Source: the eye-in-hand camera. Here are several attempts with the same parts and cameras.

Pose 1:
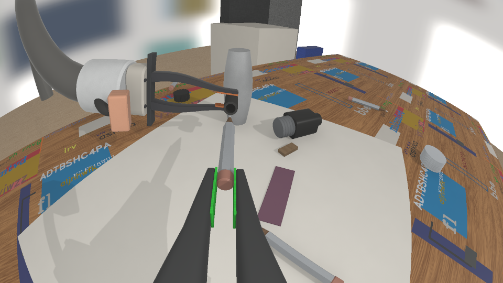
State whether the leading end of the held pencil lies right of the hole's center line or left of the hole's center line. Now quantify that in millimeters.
0 mm

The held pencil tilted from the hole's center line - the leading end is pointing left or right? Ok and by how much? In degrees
0°

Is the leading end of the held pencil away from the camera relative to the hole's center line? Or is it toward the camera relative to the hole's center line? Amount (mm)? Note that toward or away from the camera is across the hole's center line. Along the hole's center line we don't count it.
0 mm

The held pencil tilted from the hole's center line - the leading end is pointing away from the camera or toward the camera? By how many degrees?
0°

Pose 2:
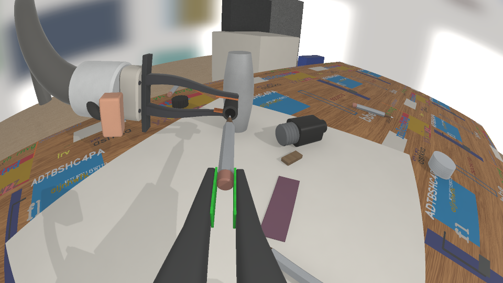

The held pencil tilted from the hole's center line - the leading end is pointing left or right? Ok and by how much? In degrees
left, 1°

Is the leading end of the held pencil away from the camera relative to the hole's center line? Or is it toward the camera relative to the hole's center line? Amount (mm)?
away, 2 mm

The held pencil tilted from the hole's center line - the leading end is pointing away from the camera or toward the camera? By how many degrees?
toward, 3°

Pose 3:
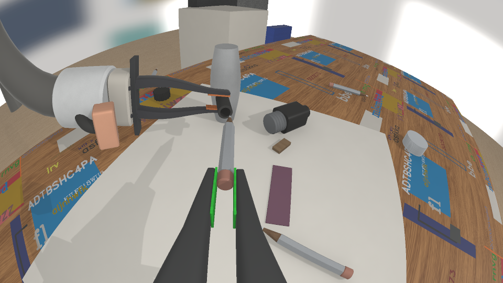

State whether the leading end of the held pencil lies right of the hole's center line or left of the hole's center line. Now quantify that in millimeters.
right, 4 mm

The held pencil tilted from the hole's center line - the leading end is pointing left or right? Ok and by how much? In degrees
right, 8°

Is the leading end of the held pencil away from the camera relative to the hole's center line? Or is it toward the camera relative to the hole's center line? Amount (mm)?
0 mm

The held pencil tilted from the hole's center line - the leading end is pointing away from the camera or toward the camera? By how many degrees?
away, 7°

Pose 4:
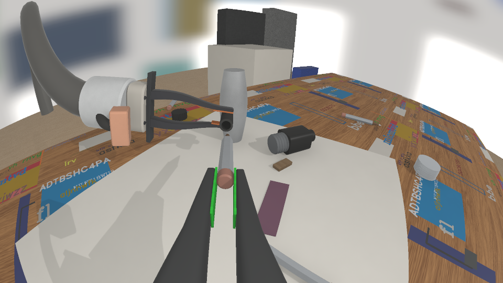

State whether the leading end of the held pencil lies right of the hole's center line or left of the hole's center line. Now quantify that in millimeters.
right, 3 mm

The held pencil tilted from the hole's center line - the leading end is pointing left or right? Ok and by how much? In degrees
0°

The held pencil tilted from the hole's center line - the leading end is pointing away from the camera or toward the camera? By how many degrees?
away, 6°

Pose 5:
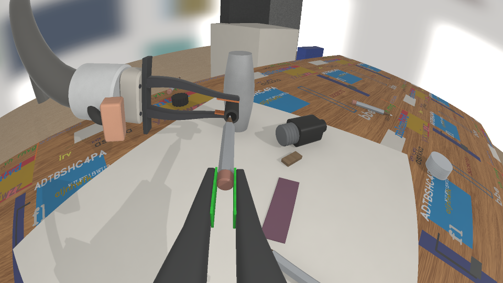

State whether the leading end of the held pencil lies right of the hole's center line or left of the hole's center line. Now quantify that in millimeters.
left, 2 mm

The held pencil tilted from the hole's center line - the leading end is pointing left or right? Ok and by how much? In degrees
0°

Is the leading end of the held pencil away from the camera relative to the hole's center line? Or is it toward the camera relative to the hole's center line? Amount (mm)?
toward, 2 mm

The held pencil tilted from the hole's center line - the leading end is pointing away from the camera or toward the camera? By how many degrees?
0°

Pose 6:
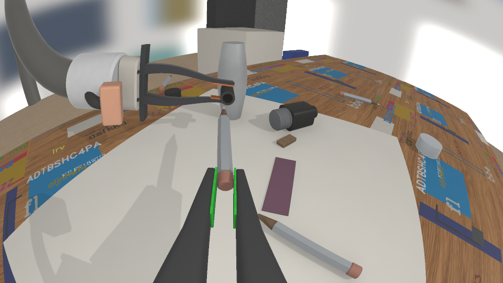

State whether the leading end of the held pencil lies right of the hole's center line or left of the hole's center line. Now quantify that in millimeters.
left, 5 mm

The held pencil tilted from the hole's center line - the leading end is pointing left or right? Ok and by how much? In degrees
right, 1°

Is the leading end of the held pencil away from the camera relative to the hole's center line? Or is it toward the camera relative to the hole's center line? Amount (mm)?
away, 3 mm

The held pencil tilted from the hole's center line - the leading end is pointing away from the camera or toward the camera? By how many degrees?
toward, 8°

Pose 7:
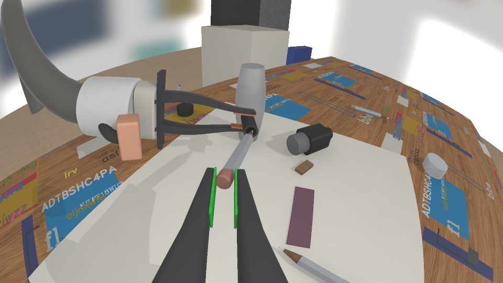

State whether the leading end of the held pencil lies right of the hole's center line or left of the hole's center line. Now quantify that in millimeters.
right, 2 mm

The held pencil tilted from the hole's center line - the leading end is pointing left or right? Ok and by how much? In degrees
right, 15°

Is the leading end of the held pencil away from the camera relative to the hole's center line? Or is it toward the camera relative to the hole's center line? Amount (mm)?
toward, 2 mm

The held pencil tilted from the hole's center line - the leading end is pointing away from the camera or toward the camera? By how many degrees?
away, 14°

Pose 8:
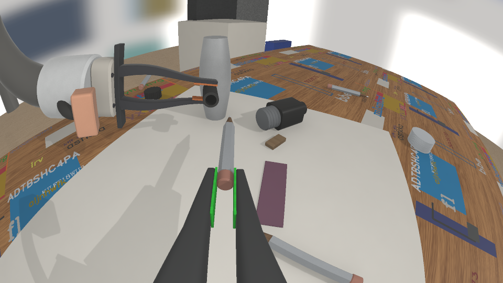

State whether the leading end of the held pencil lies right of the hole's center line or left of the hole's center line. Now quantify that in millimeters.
right, 16 mm

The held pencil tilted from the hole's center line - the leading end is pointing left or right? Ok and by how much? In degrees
right, 9°

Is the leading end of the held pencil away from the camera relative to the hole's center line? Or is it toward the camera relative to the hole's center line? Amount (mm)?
away, 22 mm

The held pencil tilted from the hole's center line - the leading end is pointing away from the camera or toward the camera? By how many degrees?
away, 2°
